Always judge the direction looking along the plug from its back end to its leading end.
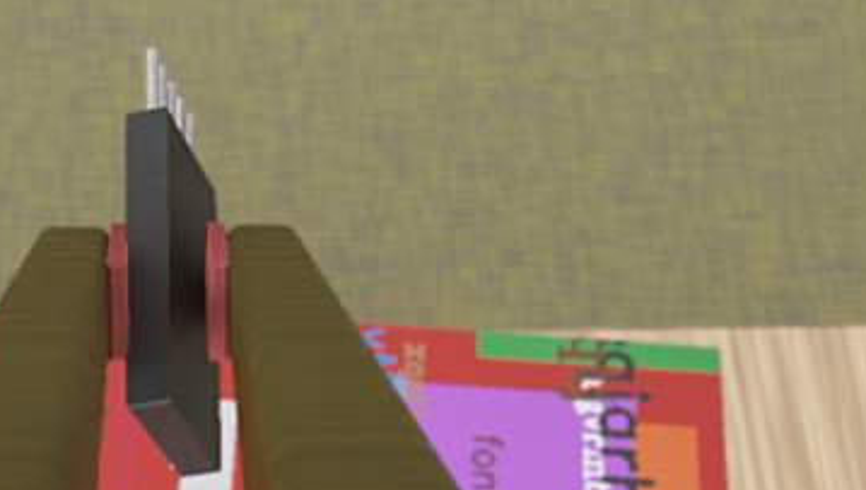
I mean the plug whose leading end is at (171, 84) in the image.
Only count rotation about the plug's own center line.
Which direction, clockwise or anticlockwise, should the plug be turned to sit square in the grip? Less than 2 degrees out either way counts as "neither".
clockwise
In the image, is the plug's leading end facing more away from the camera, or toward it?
away
